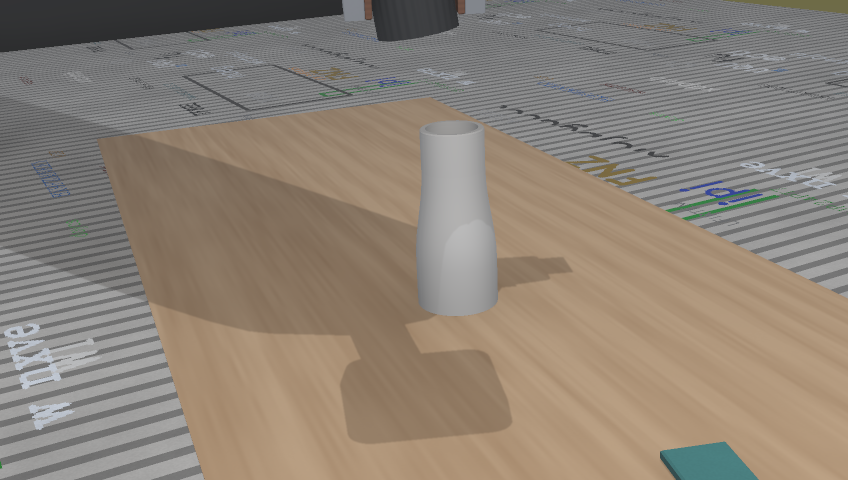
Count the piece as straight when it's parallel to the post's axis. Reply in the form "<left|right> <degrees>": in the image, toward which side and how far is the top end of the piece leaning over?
left 7.6
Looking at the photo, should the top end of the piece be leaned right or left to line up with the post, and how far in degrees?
Right, 7.6°
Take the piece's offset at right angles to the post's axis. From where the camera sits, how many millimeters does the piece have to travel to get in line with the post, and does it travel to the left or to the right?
10.4 mm, to the right
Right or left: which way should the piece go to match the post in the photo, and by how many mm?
Right, 10.4 mm
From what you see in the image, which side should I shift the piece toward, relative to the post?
The right
